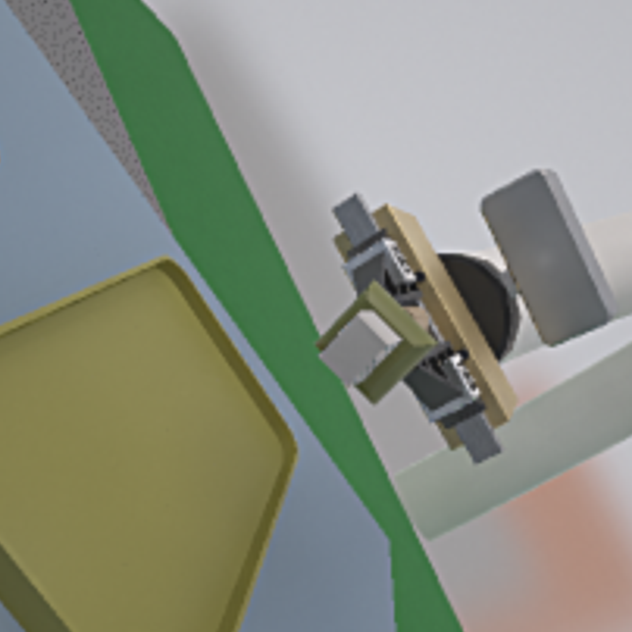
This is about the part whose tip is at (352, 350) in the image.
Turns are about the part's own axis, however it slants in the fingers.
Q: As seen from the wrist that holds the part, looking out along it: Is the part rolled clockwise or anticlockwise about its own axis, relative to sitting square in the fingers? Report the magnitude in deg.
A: Clockwise, 16 degrees
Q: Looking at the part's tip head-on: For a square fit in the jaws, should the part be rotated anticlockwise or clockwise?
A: Clockwise
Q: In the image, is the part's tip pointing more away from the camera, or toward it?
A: Toward
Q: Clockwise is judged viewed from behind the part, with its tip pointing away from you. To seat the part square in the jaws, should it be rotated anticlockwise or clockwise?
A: Anticlockwise
